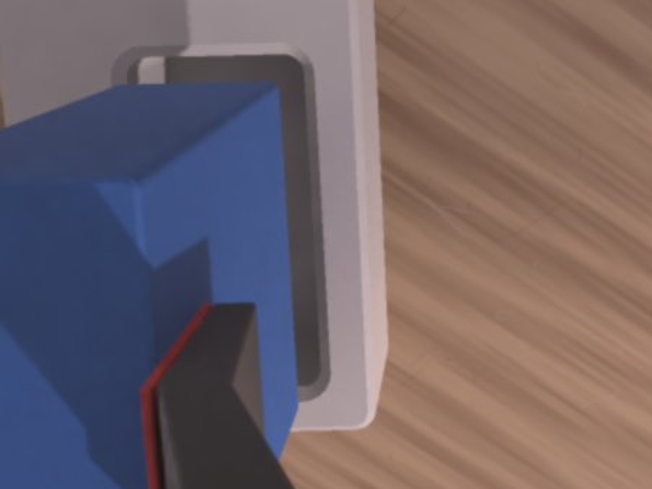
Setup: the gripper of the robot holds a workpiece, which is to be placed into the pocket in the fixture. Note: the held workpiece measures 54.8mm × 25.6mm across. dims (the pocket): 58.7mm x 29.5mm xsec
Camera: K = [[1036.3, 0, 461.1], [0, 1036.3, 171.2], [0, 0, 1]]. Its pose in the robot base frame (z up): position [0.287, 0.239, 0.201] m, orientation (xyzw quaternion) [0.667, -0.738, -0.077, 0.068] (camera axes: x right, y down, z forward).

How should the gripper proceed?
It's lined up and straight, so guide it straight in.

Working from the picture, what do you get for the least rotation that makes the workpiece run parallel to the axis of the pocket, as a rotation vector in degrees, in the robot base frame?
[0, 0, 0]

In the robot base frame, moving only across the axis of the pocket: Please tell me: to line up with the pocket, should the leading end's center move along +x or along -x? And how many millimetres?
+x, 1 mm

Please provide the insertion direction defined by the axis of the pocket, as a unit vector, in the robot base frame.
[0.00, 0.00, -1.00]

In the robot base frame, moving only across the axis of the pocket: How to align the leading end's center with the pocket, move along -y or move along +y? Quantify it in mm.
0 mm

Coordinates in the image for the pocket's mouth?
x=224, y=230

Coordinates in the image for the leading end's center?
x=208, y=254

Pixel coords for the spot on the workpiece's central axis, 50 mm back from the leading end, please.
x=100, y=381

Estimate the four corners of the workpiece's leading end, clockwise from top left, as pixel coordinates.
x=115, y=87, x=275, y=83, x=296, y=410, x=146, y=414

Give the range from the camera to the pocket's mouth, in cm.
18.0 cm

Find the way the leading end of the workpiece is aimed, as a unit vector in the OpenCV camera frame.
[0.00, -0.20, 0.98]

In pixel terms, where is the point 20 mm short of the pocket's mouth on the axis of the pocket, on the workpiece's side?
x=193, y=265

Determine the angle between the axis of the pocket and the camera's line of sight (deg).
20 degrees

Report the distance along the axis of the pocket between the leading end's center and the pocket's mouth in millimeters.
11 mm

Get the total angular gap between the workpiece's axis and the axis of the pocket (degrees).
0 degrees
